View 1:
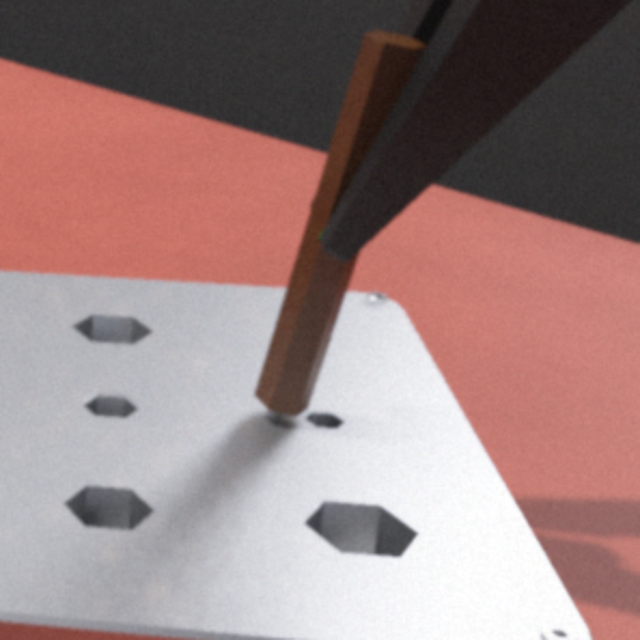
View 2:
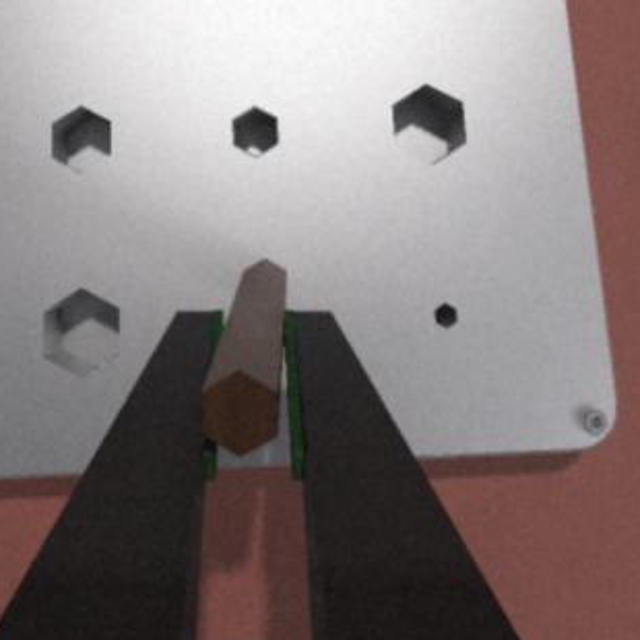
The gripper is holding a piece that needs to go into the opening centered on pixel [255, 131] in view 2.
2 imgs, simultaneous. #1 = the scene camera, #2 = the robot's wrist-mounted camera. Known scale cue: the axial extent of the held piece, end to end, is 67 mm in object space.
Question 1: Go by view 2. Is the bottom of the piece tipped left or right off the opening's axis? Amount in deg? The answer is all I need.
right, 3°

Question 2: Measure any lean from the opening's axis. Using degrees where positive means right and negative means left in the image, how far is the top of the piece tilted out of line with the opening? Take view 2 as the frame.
-3°
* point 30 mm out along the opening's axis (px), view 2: (255, 107)
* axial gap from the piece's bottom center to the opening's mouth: 2.5 mm

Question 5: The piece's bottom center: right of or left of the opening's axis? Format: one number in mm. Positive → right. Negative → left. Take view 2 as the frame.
1.9

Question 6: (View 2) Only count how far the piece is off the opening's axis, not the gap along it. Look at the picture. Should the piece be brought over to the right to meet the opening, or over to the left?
left

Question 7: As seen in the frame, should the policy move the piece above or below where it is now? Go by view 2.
Above

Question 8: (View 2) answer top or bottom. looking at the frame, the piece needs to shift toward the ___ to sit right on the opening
top
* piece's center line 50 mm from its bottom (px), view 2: (249, 364)
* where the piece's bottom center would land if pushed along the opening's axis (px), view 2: (265, 282)
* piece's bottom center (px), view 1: (280, 402)
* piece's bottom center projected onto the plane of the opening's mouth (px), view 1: (279, 415)
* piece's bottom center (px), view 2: (265, 283)

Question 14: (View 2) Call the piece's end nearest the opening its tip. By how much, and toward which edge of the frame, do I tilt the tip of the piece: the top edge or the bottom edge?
10° toward the bottom edge

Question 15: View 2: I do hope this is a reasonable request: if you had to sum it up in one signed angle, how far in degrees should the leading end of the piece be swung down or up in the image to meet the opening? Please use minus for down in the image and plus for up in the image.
-10°
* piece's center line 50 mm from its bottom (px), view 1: (363, 141)
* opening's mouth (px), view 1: (111, 404)

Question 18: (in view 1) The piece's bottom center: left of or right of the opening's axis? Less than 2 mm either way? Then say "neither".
right

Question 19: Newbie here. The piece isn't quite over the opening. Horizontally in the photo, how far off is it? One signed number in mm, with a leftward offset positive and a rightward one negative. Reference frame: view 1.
-29.7 mm
